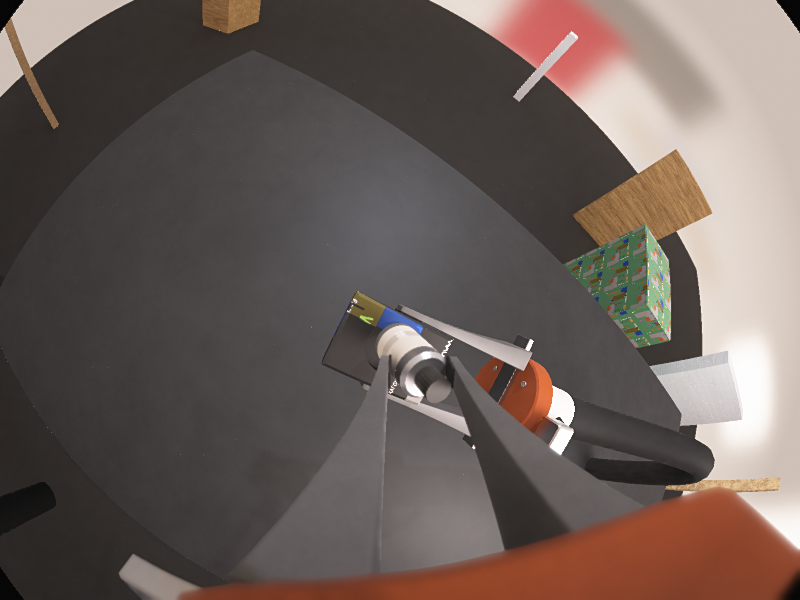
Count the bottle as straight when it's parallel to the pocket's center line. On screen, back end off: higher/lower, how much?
Lower, 14°
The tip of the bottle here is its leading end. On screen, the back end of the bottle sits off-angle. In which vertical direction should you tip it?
Up
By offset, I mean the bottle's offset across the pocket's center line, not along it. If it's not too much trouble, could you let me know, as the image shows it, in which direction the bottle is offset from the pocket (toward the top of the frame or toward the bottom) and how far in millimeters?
Toward the top of the frame, 7.1 mm
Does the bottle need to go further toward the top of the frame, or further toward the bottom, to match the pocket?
Further toward the bottom
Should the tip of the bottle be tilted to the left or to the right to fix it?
The tip should be tilted to the right.
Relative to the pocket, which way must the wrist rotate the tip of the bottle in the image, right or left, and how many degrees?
Right, 11 degrees
